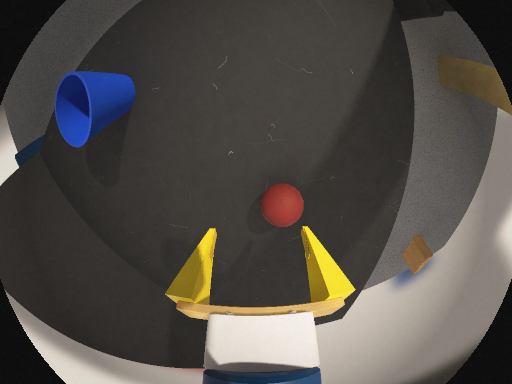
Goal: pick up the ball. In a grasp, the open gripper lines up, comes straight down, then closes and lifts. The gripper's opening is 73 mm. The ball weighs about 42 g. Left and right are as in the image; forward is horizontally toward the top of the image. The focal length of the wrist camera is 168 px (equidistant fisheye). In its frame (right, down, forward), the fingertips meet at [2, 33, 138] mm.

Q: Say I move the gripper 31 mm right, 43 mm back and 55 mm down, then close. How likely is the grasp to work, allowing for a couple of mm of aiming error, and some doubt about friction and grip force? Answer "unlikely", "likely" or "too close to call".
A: unlikely

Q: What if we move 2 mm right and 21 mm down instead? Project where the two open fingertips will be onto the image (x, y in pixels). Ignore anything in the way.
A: [221, 214] and [298, 212]

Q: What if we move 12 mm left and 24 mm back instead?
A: [208, 246] and [284, 246]
